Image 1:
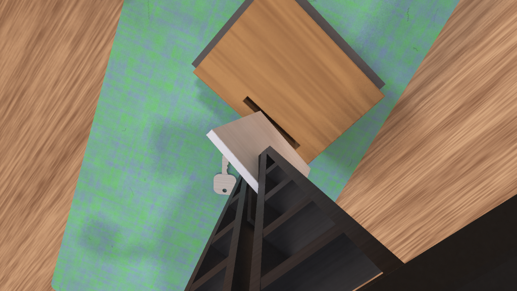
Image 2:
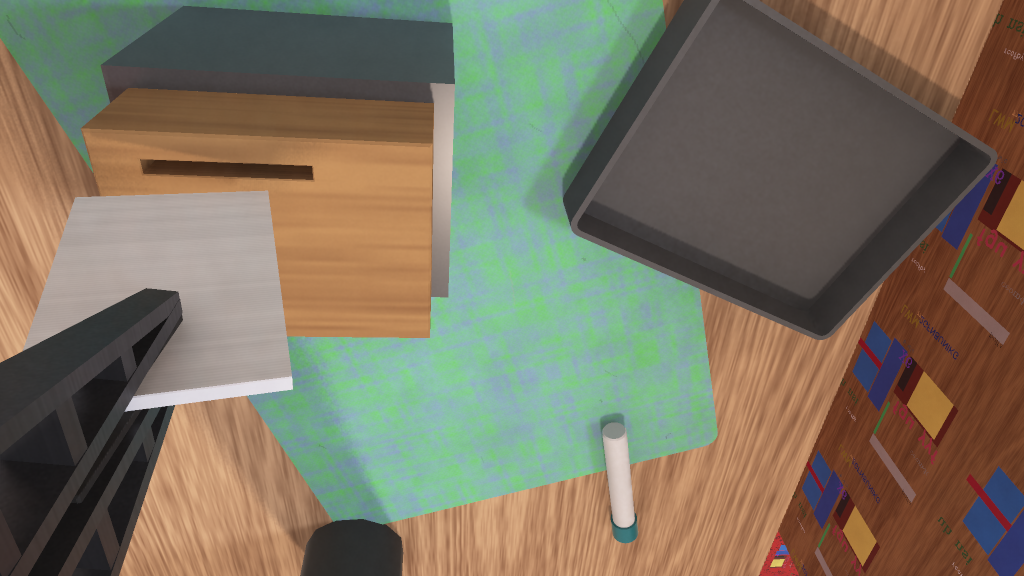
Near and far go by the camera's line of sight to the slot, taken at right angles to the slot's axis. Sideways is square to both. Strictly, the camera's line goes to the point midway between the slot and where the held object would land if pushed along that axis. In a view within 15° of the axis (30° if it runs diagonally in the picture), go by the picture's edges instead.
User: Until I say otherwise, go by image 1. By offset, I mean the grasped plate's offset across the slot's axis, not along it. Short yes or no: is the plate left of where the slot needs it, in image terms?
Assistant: No
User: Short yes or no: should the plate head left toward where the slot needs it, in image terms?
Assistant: Yes
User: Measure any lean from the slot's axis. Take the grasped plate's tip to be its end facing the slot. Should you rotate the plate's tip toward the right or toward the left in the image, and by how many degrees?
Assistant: Toward the left, 10°
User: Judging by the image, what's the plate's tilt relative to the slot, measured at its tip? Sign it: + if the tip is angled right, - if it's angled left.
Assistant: 10°
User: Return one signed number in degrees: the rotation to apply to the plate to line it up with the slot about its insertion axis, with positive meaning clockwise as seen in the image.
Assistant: -3
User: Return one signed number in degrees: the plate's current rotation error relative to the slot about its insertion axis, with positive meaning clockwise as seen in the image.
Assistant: 3
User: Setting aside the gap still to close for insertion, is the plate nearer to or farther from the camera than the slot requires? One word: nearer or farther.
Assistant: farther
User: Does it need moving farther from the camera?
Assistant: No.
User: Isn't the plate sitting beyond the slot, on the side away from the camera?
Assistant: Yes
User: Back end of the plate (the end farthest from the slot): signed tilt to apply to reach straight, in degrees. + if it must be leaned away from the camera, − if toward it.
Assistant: 10°
